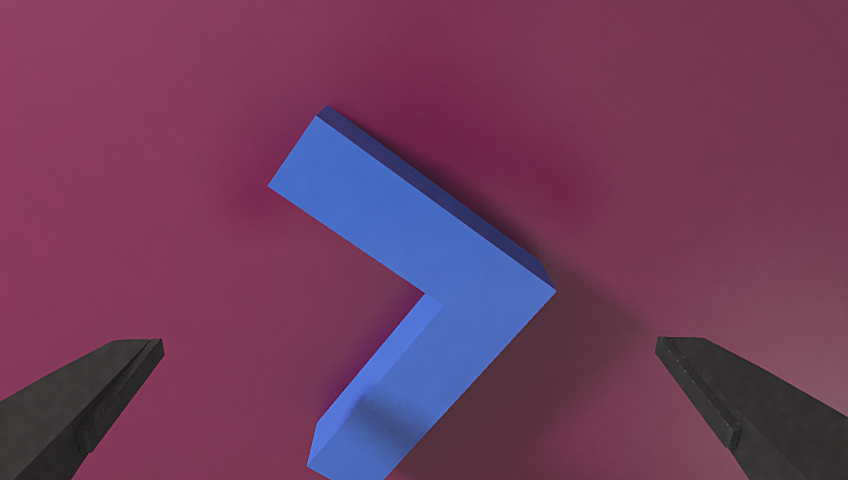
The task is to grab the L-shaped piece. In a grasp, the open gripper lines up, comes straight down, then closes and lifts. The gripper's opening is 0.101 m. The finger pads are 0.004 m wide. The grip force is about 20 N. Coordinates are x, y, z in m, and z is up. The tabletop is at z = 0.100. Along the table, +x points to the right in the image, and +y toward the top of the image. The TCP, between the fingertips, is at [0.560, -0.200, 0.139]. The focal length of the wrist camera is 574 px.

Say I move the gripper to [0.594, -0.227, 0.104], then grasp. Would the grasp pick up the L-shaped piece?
Yes

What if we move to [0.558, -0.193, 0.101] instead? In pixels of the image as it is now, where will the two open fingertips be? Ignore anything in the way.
[211, 245] and [595, 245]

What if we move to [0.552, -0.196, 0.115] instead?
[166, 275] and [581, 274]

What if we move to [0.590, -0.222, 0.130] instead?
[324, 402] and [751, 399]

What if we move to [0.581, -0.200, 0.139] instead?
[266, 343] and [751, 341]
